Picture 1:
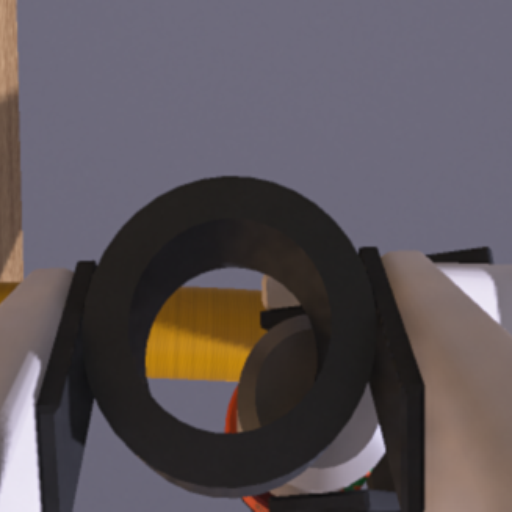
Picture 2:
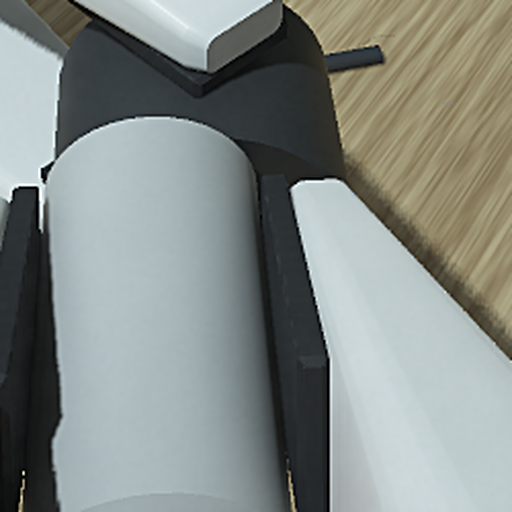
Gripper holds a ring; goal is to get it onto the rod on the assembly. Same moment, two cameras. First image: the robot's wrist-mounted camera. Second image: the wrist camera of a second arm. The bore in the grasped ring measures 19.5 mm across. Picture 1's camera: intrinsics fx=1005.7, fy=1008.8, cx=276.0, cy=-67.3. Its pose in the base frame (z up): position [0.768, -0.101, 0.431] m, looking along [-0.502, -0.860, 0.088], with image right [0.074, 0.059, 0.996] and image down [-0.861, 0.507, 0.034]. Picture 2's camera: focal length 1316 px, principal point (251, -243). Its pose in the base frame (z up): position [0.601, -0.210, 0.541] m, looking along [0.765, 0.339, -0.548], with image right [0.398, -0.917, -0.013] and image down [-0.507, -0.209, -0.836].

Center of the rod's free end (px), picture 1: (318, 396)
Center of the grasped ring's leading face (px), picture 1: (231, 355)
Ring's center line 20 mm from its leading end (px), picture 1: (230, 321)
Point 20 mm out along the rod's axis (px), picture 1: (332, 368)
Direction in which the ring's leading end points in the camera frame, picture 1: [-0.03, 0.52, 0.85]
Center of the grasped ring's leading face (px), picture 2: (203, 247)
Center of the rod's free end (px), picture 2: (150, 177)
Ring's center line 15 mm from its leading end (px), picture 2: (196, 127)
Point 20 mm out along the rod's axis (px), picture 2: (148, 24)
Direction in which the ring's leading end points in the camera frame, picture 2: [0.08, 0.49, -0.87]
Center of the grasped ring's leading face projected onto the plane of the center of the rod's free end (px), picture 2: (204, 249)
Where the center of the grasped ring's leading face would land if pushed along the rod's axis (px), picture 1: (231, 356)
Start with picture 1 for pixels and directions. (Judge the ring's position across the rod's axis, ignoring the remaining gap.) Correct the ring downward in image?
Yes
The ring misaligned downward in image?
No
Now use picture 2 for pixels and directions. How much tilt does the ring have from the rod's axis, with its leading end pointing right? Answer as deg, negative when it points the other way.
0.0
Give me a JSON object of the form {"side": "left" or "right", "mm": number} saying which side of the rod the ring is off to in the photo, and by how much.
{"side": "right", "mm": 4.5}
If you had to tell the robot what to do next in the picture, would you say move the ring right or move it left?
I'd say move it left.
